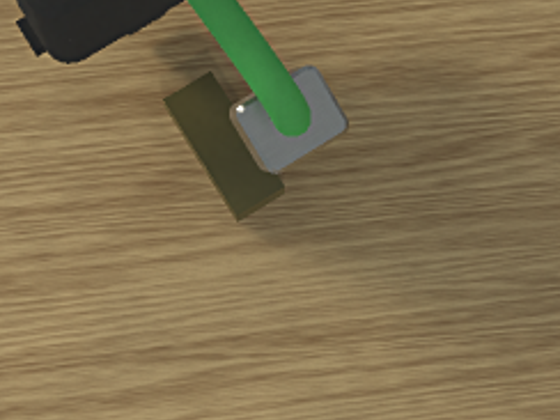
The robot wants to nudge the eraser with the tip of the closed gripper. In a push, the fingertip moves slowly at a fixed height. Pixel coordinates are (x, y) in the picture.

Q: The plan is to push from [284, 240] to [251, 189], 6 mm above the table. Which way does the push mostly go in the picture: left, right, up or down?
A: up

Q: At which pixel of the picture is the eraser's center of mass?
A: [224, 146]

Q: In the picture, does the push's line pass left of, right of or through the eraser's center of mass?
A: Through it

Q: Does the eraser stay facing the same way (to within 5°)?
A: Yes
